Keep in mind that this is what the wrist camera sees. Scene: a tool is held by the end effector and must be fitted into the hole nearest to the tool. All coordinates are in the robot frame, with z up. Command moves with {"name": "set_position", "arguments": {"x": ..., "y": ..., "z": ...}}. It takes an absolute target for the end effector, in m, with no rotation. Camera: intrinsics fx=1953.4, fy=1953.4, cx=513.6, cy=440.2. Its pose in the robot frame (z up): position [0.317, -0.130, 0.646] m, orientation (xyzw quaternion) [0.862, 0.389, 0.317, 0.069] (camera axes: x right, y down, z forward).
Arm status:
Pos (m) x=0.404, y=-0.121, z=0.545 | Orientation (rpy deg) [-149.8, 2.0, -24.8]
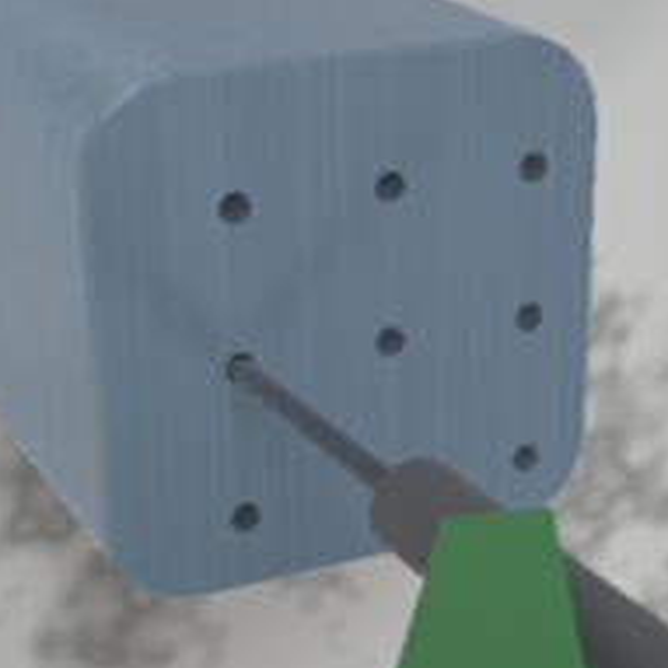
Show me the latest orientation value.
[-149.8, 2.0, -24.8]
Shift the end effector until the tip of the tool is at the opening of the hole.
{"name": "set_position", "arguments": {"x": 0.405, "y": -0.121, "z": 0.545}}
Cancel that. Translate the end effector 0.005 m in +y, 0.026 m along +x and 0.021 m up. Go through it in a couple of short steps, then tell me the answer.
Now at x=0.404, y=-0.121, z=0.545
Move by x=0.026, y=0.005, z=0.021
x: 0.404 + 0.026 = 0.430
y: -0.121 + 0.005 = -0.116
z: 0.545 + 0.021 = 0.566
Final answer: {"name": "set_position", "arguments": {"x": 0.430, "y": -0.116, "z": 0.566}}
